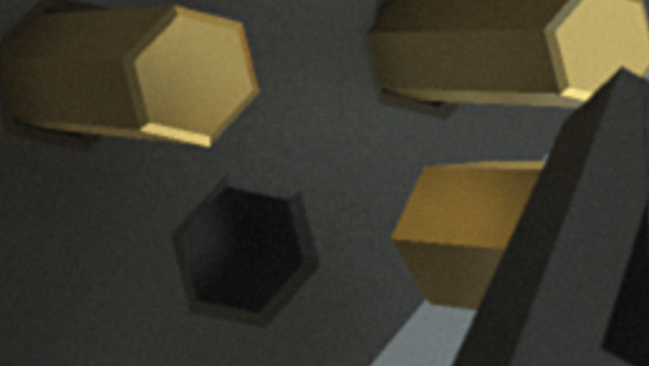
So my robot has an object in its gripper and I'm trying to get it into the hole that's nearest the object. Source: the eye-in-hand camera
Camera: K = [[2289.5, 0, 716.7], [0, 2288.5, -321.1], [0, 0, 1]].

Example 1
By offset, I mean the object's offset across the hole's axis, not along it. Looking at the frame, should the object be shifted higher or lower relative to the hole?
Lower

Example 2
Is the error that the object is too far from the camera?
No

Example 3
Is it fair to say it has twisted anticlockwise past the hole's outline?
Yes

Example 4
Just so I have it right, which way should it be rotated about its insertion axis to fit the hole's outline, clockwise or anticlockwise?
Clockwise
